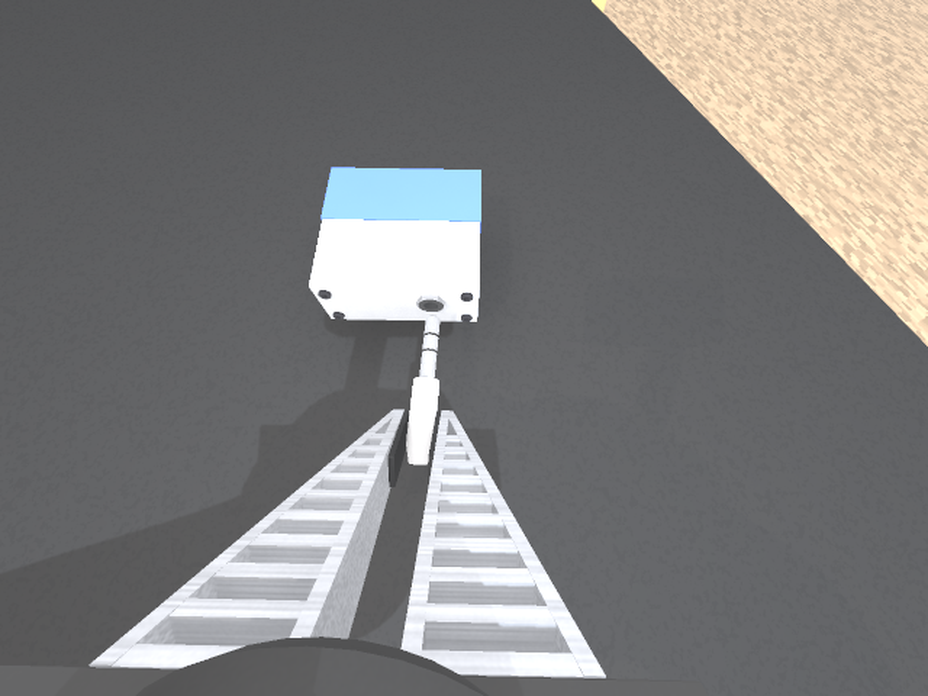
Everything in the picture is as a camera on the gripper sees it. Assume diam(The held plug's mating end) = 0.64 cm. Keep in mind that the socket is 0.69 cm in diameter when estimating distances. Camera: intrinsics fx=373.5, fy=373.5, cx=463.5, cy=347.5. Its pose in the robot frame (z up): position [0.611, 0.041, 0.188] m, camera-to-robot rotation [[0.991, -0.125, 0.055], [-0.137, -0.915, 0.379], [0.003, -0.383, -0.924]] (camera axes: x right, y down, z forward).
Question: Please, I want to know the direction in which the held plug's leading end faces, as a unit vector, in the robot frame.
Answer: [0.20, 0.98, -0.01]

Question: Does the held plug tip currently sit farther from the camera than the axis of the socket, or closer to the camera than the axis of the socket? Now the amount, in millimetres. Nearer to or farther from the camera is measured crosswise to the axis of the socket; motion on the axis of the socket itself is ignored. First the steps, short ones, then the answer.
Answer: Leading end at (433, 317), socket at (430, 305)
Gap along the axis ≈ 9.2 mm
Pushed straight in, it lands at (434, 299)
Its miss has a component of 6.8 px closer to the camera
Scale that way ≈ 1.06 px/mm
Offset = 6.8 / 1.06 = 6.4 mm
=> closer, 6.4 mm

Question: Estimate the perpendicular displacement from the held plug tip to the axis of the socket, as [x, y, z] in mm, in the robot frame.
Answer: [-2.0, 0.3, -6.3]

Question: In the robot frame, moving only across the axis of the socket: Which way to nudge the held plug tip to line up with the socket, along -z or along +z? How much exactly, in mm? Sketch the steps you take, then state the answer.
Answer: Move right ≈ -1.4 mm, along [0.98, -0.15, -0.10]
Move farther from the camera ≈ 6.4 mm, along [-0.10, 0.02, -0.99]
z: -1.4 × -0.1 + 6.4 × -0.99 = -6.2 mm
=> -z, 6.2 mm

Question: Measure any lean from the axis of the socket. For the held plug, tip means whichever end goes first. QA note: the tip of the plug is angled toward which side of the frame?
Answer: Right

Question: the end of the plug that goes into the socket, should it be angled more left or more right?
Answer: left
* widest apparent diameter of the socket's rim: 15 px
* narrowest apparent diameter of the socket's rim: 7 px
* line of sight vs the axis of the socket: 61 degrees
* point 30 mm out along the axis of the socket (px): (427, 365)
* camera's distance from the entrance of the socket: 17.8 cm
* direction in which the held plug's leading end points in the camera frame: [0.06, -0.92, 0.39]
